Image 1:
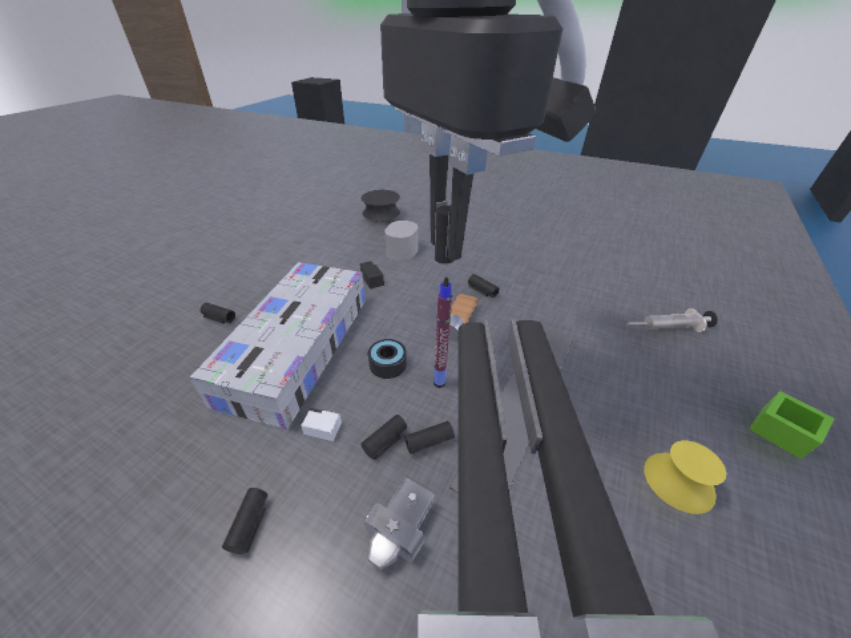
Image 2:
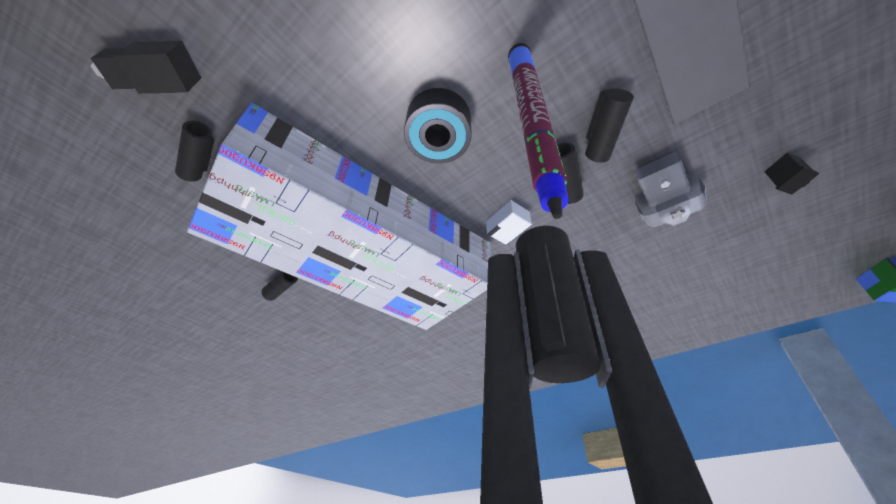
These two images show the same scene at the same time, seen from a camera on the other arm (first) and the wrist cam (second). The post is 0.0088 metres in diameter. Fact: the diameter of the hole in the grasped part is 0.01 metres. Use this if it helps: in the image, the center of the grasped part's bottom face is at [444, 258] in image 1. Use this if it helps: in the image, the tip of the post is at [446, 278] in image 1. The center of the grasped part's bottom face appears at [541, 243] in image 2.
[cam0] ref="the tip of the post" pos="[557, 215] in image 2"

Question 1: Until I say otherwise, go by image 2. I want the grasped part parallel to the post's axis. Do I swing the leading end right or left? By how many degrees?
0 degrees
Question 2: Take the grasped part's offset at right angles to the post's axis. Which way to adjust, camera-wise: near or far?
Far.
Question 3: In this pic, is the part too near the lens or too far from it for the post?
Too near
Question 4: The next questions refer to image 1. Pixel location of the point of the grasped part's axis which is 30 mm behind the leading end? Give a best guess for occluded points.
[447, 217]
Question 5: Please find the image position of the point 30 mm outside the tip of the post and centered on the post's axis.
[449, 238]
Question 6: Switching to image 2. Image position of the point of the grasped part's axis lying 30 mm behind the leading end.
[561, 348]
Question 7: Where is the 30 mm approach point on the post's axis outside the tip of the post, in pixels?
[578, 305]
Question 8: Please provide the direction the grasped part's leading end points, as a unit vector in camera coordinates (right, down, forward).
[0.02, -0.75, 0.66]
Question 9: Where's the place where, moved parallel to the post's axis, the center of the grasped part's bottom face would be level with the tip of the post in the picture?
[536, 212]
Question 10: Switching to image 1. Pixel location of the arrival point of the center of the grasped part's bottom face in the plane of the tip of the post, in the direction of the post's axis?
[443, 273]
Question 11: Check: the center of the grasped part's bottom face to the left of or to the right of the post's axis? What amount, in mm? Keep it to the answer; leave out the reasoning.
left, 2.1 mm
